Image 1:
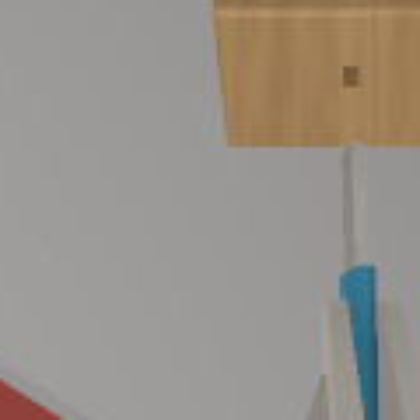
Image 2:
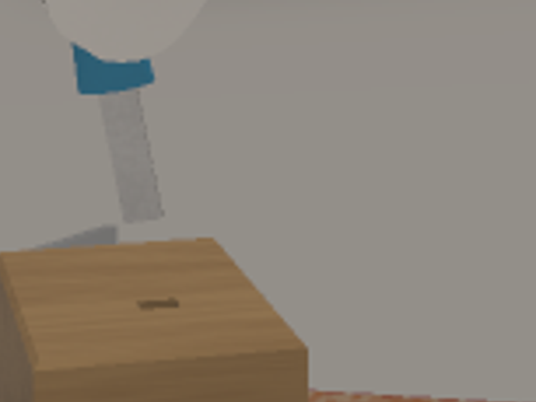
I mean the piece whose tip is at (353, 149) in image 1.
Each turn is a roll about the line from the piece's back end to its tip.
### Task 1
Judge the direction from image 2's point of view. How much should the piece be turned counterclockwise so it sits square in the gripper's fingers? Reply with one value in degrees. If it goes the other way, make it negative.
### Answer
12
